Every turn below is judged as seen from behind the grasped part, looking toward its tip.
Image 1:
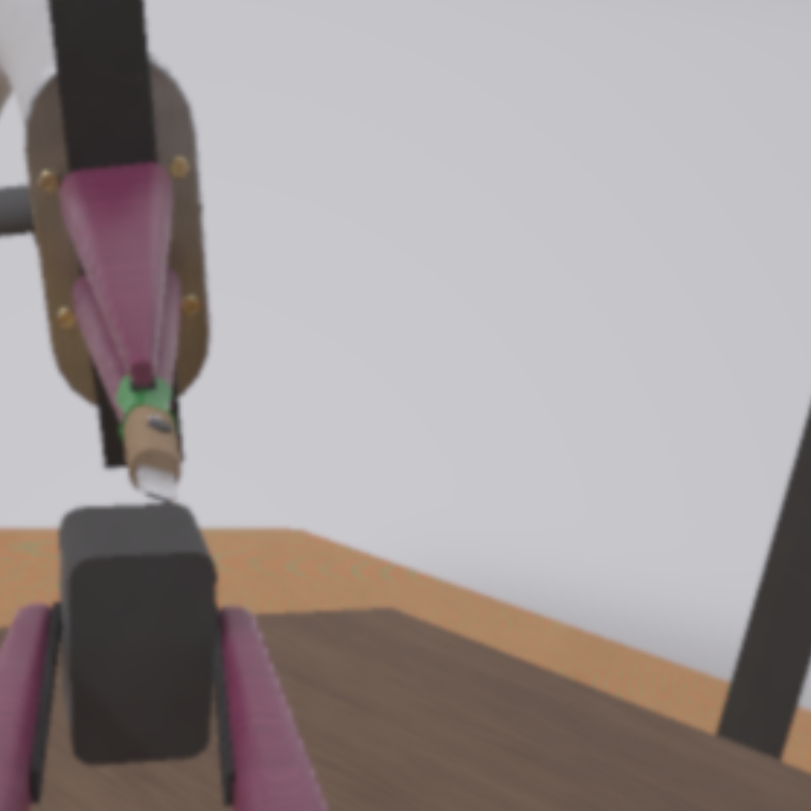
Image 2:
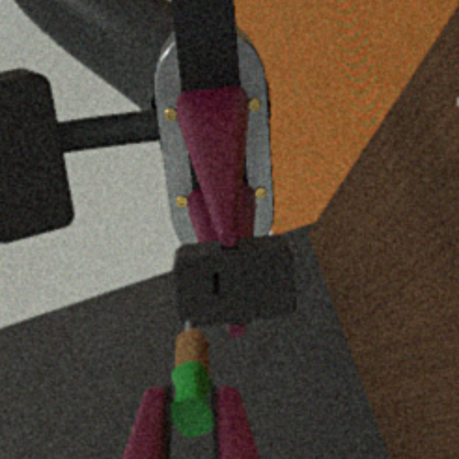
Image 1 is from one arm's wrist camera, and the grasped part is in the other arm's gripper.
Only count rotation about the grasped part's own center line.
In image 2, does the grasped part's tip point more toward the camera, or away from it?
Away
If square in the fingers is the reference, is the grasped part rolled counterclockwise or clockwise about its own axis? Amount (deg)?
Counterclockwise, 25°
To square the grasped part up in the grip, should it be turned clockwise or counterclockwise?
Clockwise
